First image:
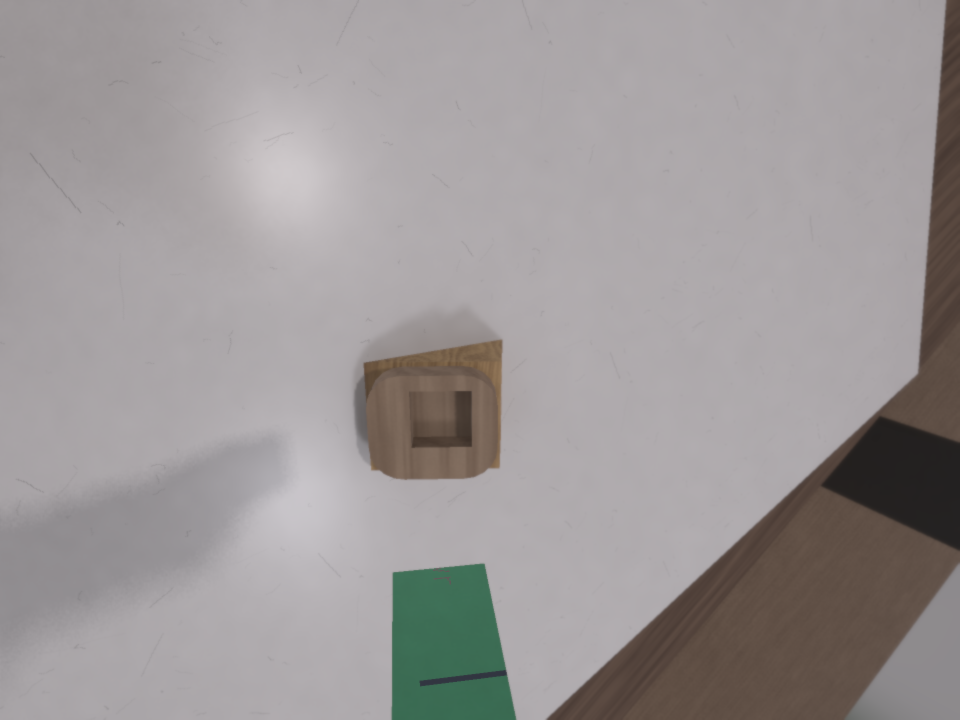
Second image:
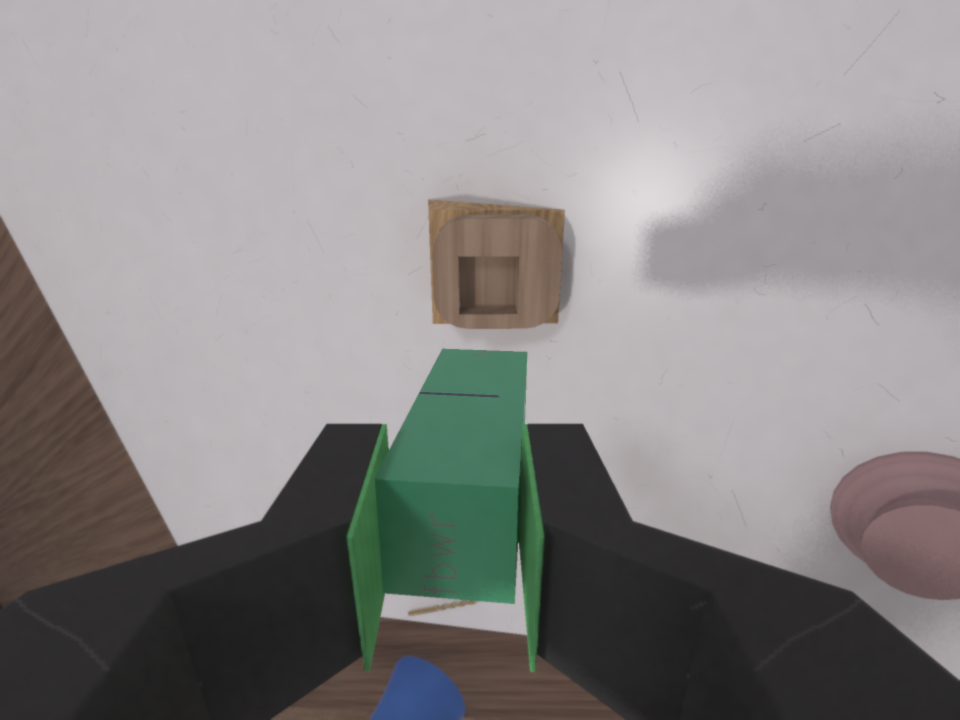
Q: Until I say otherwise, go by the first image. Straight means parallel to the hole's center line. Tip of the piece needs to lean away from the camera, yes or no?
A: Yes
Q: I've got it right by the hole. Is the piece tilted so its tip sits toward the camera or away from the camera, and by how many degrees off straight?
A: Tip toward the camera, 4°
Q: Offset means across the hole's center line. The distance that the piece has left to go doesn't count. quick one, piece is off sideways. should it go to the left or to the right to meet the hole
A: to the left
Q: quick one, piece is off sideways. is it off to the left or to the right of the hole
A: to the right
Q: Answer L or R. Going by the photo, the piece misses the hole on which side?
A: R
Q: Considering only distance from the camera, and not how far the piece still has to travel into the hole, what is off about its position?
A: It is too far from the camera
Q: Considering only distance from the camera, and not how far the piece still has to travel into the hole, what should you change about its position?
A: Move it closer to the camera
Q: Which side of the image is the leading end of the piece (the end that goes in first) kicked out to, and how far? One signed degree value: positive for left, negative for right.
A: 7°
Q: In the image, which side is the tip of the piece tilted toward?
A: Left
